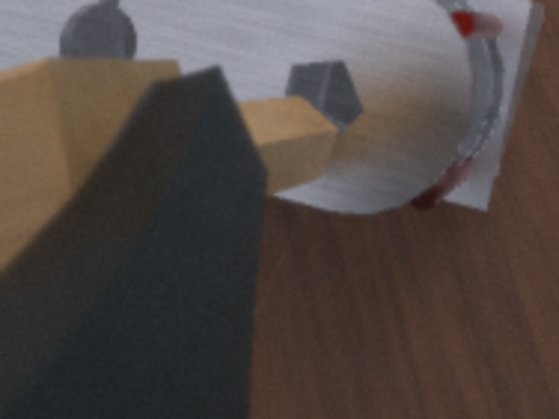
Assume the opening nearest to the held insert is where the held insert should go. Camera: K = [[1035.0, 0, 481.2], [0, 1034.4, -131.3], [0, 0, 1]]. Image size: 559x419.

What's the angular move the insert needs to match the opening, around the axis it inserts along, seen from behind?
28.7 degrees clockwise
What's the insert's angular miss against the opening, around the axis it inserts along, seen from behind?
28.7 degrees counterclockwise
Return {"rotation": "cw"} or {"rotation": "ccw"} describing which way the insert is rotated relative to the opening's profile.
{"rotation": "ccw"}
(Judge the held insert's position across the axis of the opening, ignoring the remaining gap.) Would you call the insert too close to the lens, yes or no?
No
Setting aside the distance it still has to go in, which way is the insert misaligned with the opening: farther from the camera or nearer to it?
Farther
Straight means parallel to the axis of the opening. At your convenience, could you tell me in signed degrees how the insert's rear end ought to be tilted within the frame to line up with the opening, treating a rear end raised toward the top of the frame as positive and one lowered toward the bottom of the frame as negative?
-1.6°
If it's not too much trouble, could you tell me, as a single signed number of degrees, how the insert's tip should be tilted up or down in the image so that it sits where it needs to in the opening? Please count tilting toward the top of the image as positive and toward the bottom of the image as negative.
+1.6°
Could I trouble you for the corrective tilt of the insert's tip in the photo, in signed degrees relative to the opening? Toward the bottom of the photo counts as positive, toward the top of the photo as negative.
-1.6°
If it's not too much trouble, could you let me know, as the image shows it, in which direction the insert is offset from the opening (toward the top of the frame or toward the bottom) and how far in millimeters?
Toward the bottom of the frame, 5.6 mm
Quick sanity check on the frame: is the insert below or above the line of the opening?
Below
